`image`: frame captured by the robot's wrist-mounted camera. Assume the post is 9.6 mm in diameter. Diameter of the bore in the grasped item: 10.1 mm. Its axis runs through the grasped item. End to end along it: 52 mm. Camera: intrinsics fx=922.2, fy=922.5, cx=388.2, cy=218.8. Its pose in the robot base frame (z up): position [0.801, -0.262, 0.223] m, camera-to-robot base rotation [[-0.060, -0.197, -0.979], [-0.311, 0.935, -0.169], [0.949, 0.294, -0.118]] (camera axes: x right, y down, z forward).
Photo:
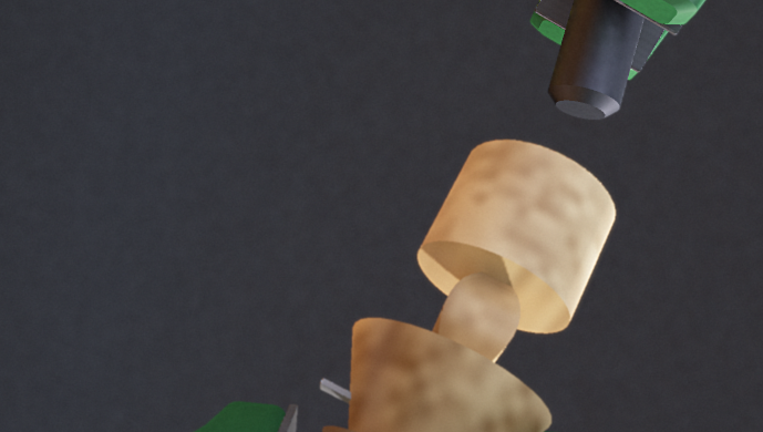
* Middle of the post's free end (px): (580, 110)
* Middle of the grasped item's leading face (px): (540, 188)
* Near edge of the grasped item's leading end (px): (554, 149)
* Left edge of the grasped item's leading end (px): (468, 158)
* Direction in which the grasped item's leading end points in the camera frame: [0.45, -0.80, 0.39]
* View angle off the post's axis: 72°
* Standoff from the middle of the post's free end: 14 mm
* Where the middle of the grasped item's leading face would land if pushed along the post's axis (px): (572, 75)

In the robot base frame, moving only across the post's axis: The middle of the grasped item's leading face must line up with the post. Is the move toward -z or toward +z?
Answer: +z

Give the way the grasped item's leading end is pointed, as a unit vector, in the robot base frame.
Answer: [-0.25, -0.96, 0.14]

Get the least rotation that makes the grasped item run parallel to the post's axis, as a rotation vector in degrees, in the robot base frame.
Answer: [9, 0, 17]

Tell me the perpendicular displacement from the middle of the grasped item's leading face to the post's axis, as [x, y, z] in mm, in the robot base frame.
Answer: [-12.3, -0.5, 2.6]

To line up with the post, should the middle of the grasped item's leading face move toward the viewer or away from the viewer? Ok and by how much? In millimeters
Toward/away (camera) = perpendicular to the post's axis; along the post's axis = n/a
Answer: Away, 12 mm

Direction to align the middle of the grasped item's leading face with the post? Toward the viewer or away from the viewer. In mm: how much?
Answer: Away, 12 mm

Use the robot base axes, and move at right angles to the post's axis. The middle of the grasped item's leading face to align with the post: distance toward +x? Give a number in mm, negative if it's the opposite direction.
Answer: -12

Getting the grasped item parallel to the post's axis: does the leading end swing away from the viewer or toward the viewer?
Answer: Toward

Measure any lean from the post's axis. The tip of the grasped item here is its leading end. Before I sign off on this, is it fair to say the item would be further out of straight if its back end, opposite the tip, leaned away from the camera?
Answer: No

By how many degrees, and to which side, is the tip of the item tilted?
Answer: 8° to the right
